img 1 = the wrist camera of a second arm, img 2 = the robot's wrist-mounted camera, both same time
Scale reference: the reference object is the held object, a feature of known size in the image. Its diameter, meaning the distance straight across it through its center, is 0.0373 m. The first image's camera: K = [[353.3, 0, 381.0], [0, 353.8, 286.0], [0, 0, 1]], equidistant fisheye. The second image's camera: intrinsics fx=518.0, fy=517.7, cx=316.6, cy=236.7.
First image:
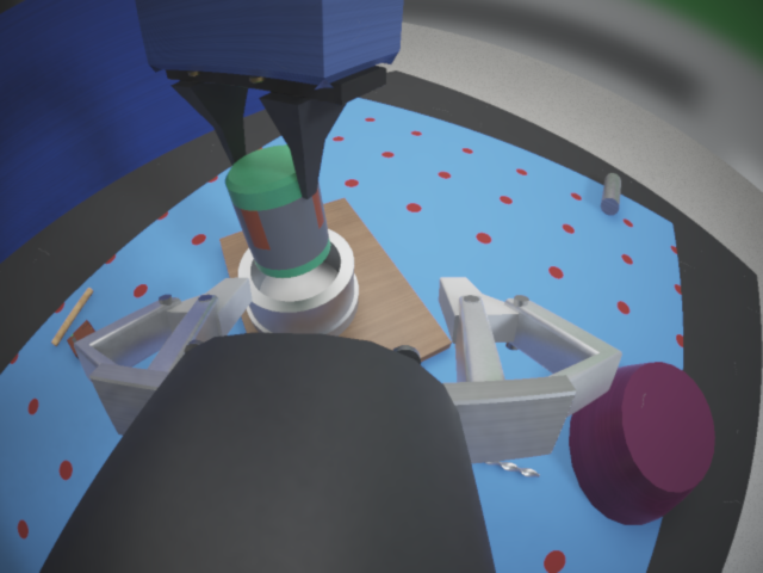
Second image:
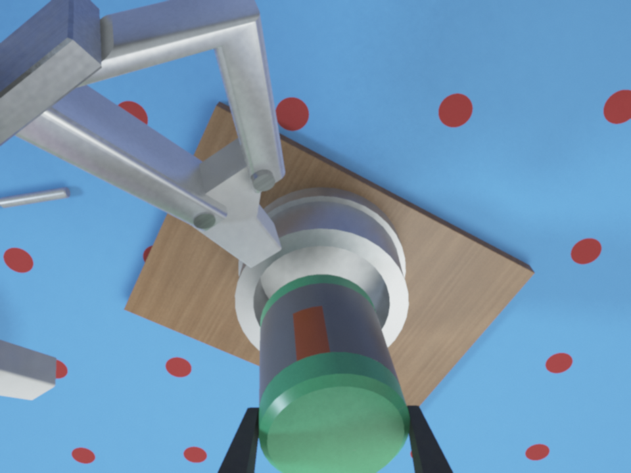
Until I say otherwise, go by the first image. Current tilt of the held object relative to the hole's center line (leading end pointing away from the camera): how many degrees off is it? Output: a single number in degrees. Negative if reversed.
-4
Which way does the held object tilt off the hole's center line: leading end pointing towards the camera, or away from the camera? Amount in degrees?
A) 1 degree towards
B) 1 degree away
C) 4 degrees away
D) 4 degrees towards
D
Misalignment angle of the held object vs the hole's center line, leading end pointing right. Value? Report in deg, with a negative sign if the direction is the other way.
4
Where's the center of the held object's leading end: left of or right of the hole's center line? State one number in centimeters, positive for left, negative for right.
-0.01
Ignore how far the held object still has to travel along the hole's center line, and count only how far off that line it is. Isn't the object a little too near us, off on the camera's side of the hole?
Yes
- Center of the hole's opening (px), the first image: (295, 263)
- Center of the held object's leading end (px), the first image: (292, 252)
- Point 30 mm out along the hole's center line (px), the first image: (285, 217)
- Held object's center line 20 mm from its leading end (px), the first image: (283, 219)
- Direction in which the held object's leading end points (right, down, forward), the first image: [0.05, 0.67, 0.74]
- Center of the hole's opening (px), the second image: (321, 306)
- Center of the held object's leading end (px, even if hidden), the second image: (317, 320)
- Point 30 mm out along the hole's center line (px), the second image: (321, 366)
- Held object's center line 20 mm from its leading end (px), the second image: (324, 361)
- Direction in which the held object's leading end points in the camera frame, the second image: [-0.09, -0.45, 0.89]
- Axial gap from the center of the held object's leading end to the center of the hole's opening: 0.92 cm
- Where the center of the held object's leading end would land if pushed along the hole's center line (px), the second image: (318, 304)
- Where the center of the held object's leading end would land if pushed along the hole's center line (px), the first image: (295, 265)
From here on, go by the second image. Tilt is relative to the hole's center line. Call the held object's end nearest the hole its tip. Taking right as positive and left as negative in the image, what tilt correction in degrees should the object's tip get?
6°
